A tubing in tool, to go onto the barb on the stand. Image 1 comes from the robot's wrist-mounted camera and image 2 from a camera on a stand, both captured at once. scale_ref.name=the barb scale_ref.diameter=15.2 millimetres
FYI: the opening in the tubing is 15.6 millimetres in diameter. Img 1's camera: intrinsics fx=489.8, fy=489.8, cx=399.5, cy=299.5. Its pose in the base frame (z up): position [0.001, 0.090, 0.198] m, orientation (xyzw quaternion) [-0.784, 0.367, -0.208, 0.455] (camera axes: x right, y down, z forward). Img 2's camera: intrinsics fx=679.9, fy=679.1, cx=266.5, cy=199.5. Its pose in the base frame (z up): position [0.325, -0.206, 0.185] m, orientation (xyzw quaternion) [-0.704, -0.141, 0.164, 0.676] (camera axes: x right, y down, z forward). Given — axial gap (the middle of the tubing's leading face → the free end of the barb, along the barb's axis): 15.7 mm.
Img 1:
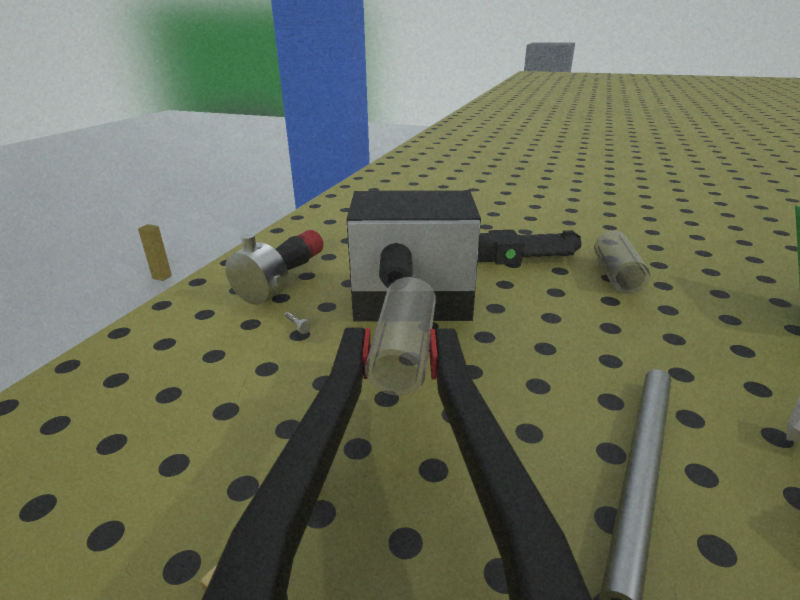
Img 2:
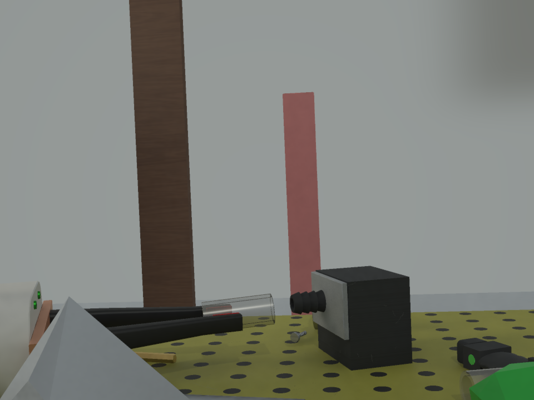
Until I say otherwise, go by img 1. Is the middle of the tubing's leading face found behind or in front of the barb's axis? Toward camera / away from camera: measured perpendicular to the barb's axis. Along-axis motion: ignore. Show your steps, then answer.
Img 1: leading end at [410, 298], barb at [395, 278]
Img 2: leading end at [272, 308], barb at [292, 303]
Let g be the gap along the axis, d the offset away from img 1's camera, and s the offset to the right in img 1
s ≈ 6.5 mm
In img 1 it looks 7.8 mm out along the axis: 0.46 g + 0.89 d - 0.03 s = 7.8
In img 2 it looks 13.3 mm out along the axis: 0.96 g + 0.06 d - 0.28 s = 13.3
Solving: g = 15.7 mm, d = 0.9 mm
=> Behind
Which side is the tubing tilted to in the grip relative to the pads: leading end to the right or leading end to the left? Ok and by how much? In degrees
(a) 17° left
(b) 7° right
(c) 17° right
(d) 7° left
b
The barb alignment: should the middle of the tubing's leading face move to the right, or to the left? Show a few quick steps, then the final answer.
Leading end at [410, 298], barb at [395, 278]
Gap along the axis ≈ 15.7 mm
Pushed straight on, it lands at [410, 280]
Its miss has a component of 14.8 px to the right
Scale that way ≈ 2.29 px/mm
Offset = 14.8 / 2.29 = 6.5 mm
=> Left
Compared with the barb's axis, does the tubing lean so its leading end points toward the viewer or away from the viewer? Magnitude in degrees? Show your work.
If it were straight, the tubing would be seen about 30° from end-on
It's seen about 34° from end-on
Its back end leans 34 - 30 = 4° away from the viewer, so its leading end points toward the viewer
=> Toward, 4°
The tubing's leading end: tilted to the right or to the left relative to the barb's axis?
Right
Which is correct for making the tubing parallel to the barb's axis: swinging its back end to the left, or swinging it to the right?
Right
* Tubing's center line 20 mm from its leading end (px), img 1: [404, 327]
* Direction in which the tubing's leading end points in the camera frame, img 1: [0.14, -0.55, 0.83]
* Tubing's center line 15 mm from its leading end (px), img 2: [250, 311]
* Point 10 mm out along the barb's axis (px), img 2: [278, 305]
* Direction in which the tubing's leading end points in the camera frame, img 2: [0.99, -0.11, 0.13]
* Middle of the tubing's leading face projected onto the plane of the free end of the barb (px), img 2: [295, 306]
